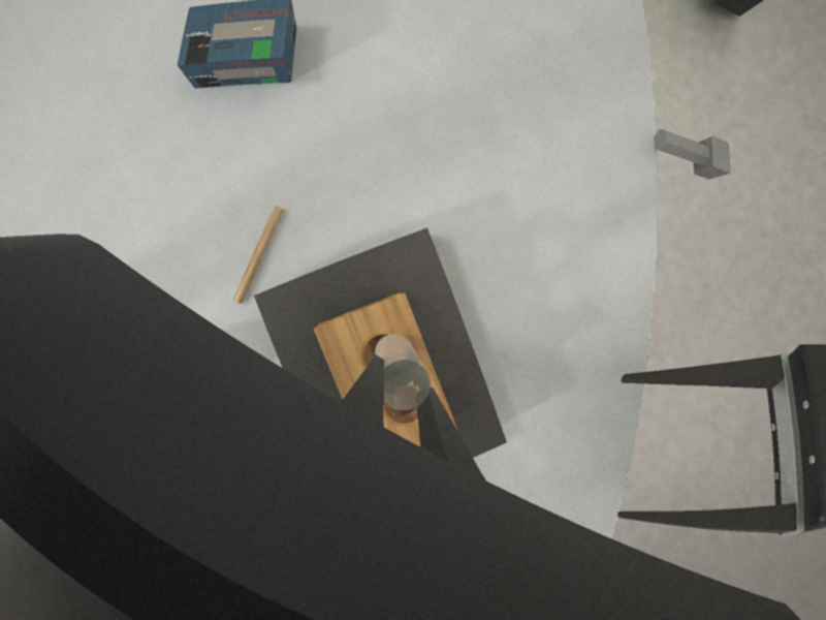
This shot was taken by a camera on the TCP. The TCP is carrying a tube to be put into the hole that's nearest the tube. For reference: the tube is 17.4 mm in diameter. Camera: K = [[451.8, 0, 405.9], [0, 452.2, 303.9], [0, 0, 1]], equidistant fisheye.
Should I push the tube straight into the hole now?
No. Tilt the tube's tail end 2.8° up in the image, pivoting on its tip. Move the tube 4.0 mm left and 2.1 mm down in the image. Then push it straight in.

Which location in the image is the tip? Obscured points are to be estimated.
(393, 352)

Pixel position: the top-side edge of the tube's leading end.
(393, 335)

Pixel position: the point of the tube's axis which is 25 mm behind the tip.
(397, 363)

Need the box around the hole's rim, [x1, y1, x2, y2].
[363, 334, 404, 374]

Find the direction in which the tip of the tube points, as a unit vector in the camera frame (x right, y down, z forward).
[-0.08, -0.08, 0.99]

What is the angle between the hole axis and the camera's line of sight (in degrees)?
8.6

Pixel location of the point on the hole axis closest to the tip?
(385, 356)

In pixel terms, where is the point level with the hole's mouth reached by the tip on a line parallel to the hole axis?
(392, 350)

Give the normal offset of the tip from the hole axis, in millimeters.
4.5
